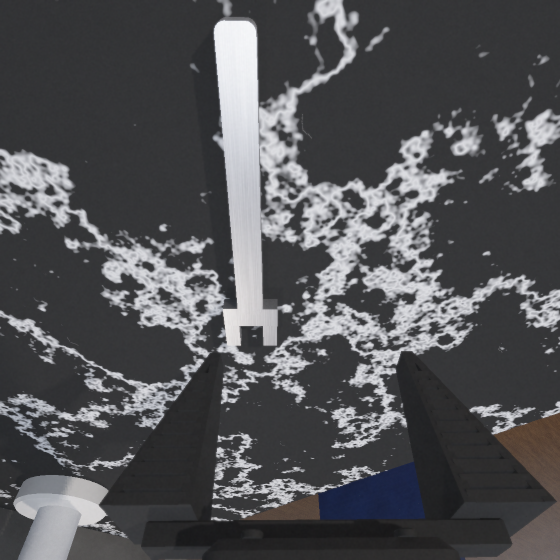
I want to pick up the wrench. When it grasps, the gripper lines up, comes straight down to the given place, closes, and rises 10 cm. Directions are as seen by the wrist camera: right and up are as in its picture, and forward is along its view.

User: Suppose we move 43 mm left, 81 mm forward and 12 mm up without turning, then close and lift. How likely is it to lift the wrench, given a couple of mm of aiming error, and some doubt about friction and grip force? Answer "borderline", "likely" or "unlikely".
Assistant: borderline
